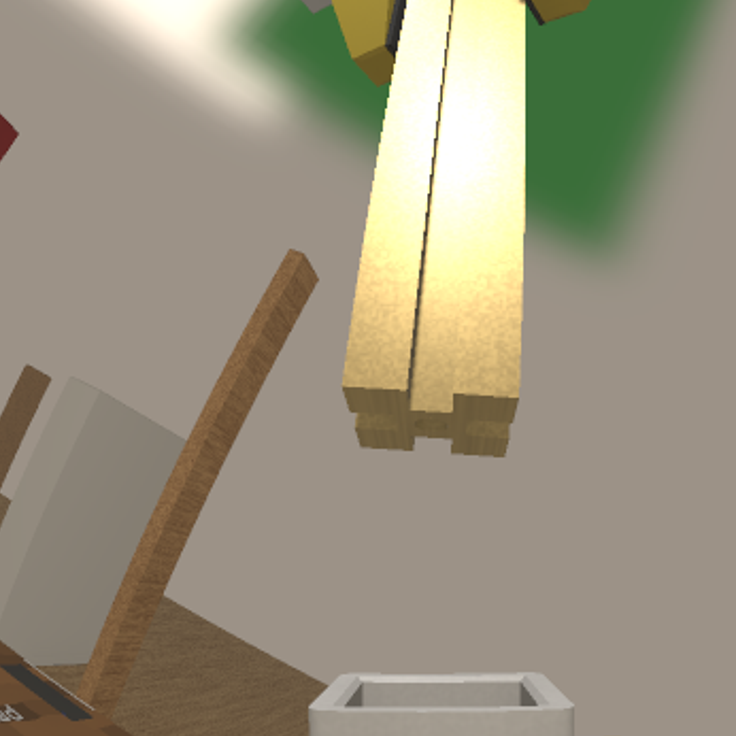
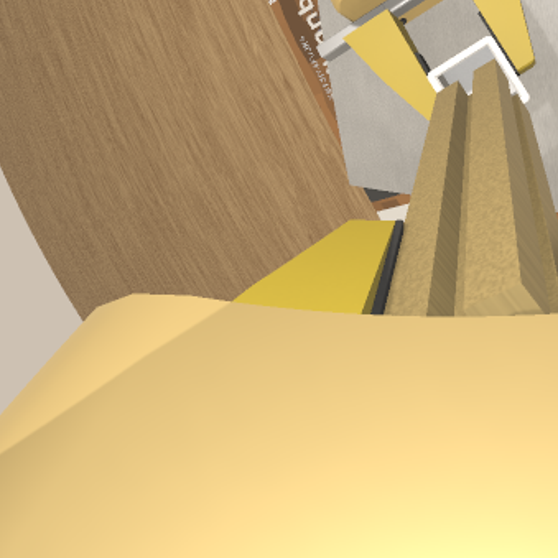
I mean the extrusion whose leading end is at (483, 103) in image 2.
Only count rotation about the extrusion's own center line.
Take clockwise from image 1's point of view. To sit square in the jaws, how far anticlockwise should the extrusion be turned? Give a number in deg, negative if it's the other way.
30
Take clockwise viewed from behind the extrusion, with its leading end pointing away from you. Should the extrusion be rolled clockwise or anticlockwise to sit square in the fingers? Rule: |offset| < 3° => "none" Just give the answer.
clockwise
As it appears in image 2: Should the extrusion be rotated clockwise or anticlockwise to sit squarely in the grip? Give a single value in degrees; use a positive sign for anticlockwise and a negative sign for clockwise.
-30
